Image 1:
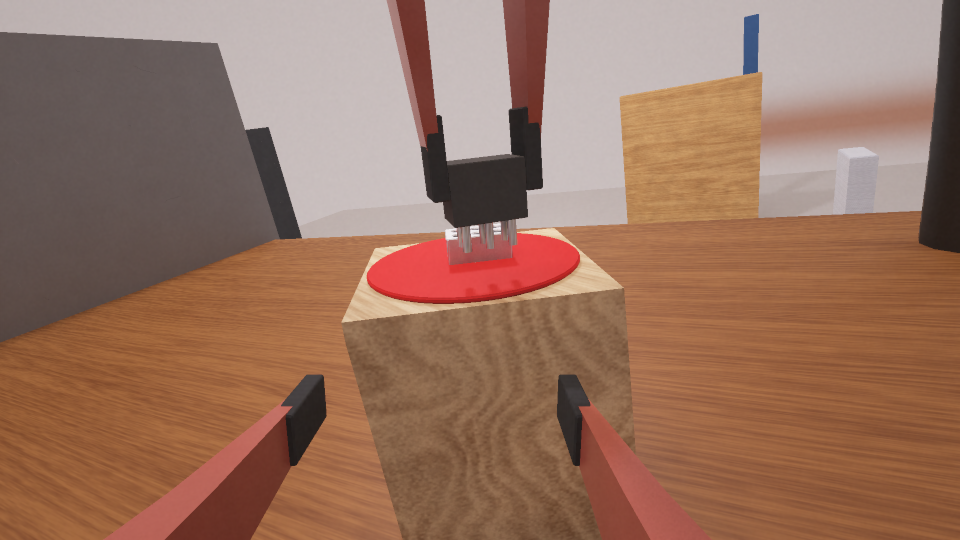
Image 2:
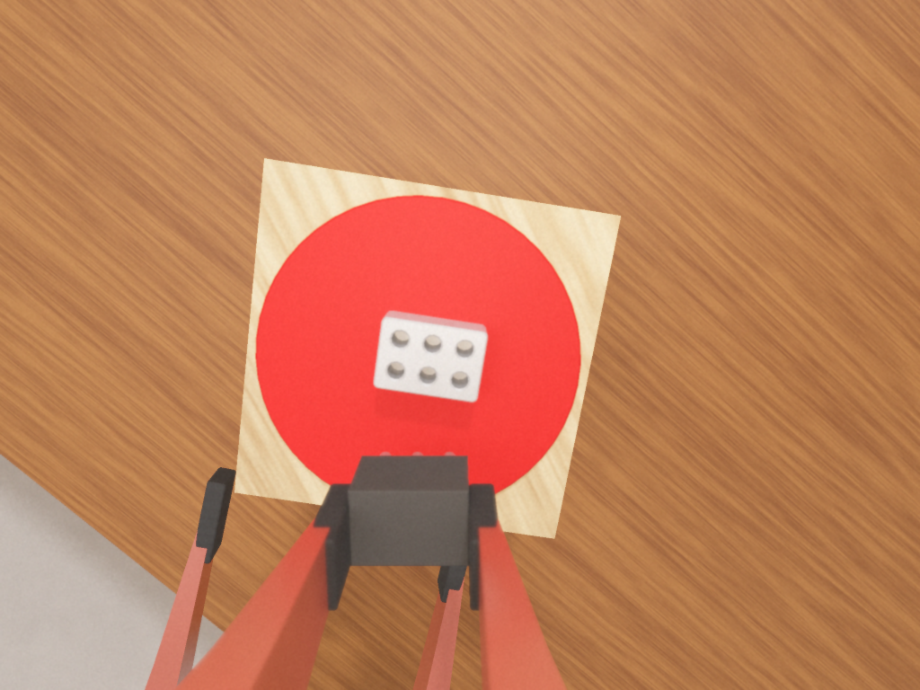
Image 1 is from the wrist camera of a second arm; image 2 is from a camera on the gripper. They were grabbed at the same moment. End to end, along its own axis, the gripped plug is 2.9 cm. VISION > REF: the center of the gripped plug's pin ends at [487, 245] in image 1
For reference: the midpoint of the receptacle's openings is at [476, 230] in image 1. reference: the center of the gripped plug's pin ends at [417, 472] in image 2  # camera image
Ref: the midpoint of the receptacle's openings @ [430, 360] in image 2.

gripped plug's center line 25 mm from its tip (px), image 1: [481, 172]
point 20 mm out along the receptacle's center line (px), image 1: [472, 181]
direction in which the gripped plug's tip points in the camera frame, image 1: [0.09, 0.94, 0.32]
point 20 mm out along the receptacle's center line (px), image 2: [425, 382]
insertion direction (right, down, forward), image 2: [0.00, -0.21, 0.98]
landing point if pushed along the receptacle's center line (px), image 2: [418, 470]
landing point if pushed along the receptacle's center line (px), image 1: [487, 248]
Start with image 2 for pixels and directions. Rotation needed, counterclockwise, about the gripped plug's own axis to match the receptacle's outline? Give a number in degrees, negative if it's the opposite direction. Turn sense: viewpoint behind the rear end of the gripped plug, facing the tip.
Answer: -9
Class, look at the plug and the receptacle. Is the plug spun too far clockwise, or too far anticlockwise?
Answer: anticlockwise
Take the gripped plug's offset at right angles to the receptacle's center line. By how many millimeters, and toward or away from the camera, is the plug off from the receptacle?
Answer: 28.9 mm away from the camera.
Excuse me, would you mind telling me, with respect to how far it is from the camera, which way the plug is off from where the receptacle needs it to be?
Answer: Too far from the camera
